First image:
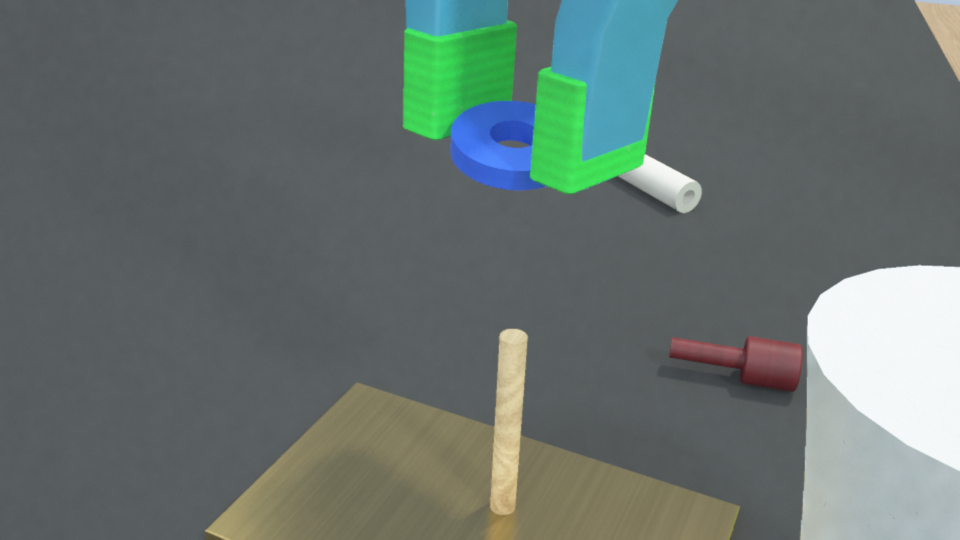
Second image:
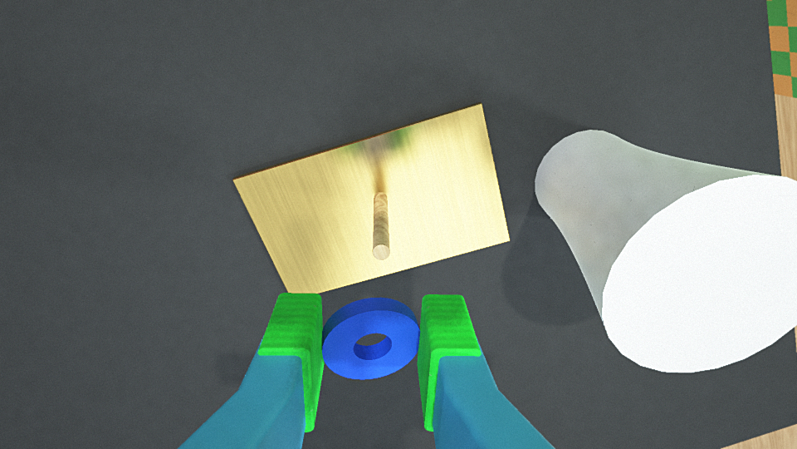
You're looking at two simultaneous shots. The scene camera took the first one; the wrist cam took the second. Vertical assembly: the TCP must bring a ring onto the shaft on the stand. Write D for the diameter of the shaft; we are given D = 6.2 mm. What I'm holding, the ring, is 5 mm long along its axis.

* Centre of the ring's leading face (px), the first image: (512, 154)
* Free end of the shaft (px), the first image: (513, 336)
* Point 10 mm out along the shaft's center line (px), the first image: (516, 297)
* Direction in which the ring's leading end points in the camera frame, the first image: [-0.06, 0.75, 0.66]
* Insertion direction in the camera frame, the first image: [-0.04, 0.88, 0.48]
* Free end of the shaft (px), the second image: (381, 252)
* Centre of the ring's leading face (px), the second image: (370, 332)
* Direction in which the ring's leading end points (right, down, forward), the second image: [-0.20, -0.55, 0.81]
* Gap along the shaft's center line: 42.5 mm
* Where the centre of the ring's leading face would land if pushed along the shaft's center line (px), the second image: (372, 252)
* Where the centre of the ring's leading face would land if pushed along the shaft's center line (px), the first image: (502, 330)
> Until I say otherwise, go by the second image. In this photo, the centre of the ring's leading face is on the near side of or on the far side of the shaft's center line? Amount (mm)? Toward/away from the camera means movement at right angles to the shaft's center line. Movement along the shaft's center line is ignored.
0.1 mm to the far side
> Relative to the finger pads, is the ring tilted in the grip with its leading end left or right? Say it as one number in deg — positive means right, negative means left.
-9
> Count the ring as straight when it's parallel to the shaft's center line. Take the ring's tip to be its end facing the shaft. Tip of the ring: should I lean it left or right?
Right.
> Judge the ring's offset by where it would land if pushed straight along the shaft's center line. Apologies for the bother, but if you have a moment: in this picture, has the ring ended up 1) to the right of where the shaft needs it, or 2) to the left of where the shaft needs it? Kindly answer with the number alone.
2
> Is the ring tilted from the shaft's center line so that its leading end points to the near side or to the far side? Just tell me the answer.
Near side
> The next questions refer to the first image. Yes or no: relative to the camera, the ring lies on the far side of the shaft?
Yes
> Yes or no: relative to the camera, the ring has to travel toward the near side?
Yes
